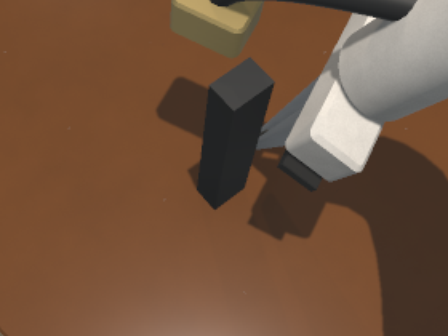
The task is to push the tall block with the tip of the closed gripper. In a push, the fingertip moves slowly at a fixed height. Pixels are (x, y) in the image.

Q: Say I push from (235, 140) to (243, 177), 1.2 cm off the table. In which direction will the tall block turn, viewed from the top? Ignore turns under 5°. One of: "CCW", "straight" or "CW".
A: CW
